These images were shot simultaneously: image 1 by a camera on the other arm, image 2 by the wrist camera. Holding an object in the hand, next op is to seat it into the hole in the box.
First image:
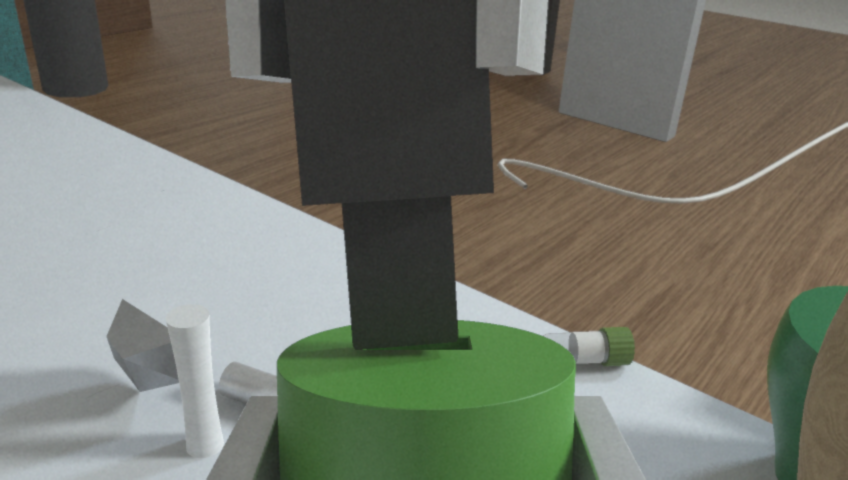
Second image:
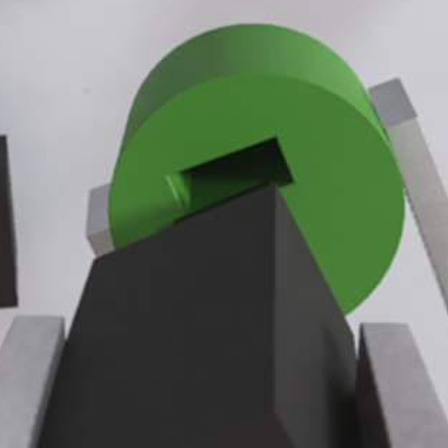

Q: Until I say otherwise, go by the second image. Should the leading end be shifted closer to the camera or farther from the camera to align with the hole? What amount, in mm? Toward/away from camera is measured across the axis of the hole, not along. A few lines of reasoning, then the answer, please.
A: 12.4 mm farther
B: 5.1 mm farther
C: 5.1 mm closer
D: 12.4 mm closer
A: The second image: leading end at [231, 217], hole at [230, 180]
The first image: leading end at [404, 340], hole at [416, 342]
Let g be the gap along the axis, d the offset away from the second image's camera, and s the offset to the right in the second image
s ≈ 0.0 mm
In the second image it looks 5.4 mm out along the axis: 0.38 g + 0.92 d = 5.4
In the first image it looks 0.4 mm out along the axis: 0.96 g - 0.26 d - 0.1 s = 0.4
Solving: g = 1.8 mm, d = 5.1 mm
=> C
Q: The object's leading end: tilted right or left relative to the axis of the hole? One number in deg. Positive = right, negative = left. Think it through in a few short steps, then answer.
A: Leading end at [231, 217]
30 mm back along its center line: [221, 332]
If it were straight, that would be at [234, 325]
The difference has a component of 13.0 px left
At about 8.58 px/mm, that's 13.0 / 8.58 = 1.5 mm
Its back end leans asin(1.5 / 30) = 3° that way, so its leading end points right
=> +3
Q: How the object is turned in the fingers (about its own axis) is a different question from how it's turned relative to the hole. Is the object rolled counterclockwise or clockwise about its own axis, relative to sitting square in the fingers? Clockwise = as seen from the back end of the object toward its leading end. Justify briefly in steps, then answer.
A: Across its leading end, its midline runs from [186, 236] to [278, 198]
Square in the fingers, that would run from [181, 215] to [282, 219]
So it's rolled about 27° counterclockwise
=> Counterclockwise
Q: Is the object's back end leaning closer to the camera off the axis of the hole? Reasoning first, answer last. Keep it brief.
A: Leading end at [231, 217]
30 mm back along its center line: [221, 332]
If it were straight, that would be at [234, 325]
The difference has a component of 7.2 px farther from the camera
At about 7.53 px/mm, that's 7.2 / 7.53 = 1.0 mm
Its back end leans asin(1.0 / 30) = 2° that way, so its leading end points closer to the camera
=> No
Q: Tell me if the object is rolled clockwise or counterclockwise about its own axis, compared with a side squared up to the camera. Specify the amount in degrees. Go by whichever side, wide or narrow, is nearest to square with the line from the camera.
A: Counterclockwise, 31°
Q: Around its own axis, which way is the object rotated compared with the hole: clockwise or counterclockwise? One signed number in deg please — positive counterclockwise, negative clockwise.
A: +5
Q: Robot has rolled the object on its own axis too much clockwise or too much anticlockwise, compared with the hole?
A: anticlockwise
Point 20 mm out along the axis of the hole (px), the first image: [416, 214]
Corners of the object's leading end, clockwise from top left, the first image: [356, 338], [451, 330], [456, 342], [355, 350]
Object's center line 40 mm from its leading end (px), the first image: [386, 64]
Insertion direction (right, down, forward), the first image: [0.00, 0.99, 0.15]
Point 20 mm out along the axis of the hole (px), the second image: [232, 241]
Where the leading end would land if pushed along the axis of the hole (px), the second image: [231, 212]
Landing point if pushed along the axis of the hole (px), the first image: [404, 351]
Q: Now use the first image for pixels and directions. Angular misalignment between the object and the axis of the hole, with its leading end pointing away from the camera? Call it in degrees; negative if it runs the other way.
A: +1
